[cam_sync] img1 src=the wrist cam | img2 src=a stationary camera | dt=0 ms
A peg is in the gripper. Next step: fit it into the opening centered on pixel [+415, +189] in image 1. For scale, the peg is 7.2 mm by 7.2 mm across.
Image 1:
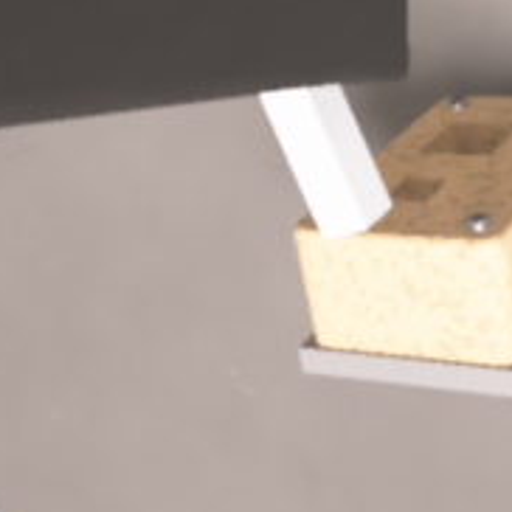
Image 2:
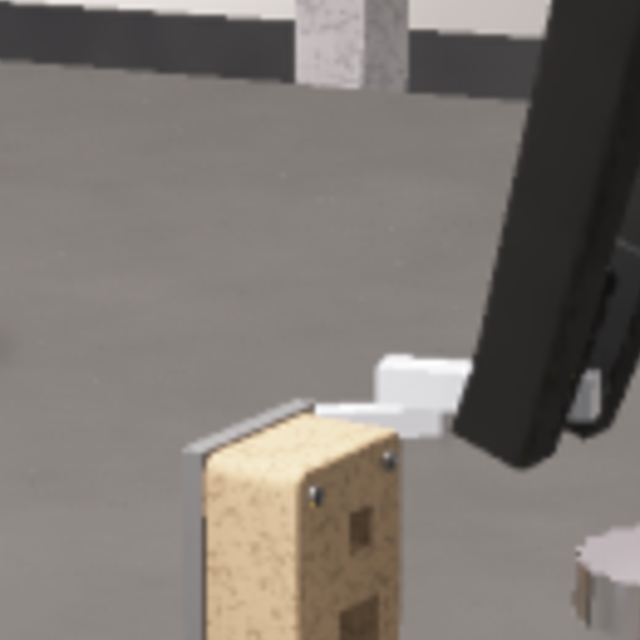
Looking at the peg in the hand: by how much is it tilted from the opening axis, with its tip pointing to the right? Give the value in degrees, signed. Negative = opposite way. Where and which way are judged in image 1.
13
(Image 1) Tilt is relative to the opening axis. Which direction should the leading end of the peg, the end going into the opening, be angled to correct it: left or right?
left
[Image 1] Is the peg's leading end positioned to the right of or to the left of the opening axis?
left
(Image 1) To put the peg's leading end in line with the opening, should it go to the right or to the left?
right
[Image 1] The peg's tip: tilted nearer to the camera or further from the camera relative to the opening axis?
nearer
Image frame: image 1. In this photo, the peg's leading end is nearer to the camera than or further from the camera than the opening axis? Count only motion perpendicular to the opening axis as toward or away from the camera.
nearer
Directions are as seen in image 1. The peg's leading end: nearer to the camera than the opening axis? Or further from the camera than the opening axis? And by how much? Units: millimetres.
nearer, 32.9 mm
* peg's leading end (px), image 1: (358,221)
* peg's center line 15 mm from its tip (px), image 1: (314,122)
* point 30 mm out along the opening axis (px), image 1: (382,11)
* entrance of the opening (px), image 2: (360,529)
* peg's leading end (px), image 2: (382,380)
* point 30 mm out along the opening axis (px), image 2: (502,557)
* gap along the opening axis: 10.6 mm
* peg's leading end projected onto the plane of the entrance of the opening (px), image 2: (332,372)
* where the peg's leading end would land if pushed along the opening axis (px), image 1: (372,291)
